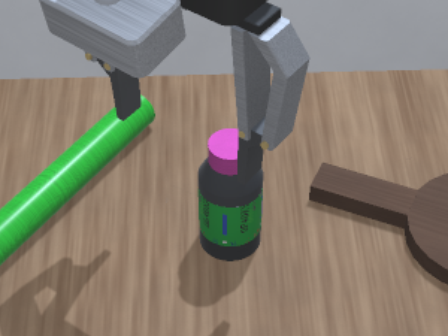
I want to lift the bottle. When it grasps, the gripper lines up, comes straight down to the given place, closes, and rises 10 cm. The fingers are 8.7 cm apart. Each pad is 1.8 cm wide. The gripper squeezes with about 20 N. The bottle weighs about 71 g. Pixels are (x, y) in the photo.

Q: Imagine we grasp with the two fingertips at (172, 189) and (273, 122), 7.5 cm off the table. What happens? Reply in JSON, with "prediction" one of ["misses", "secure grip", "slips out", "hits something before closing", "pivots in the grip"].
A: {"prediction": "secure grip"}
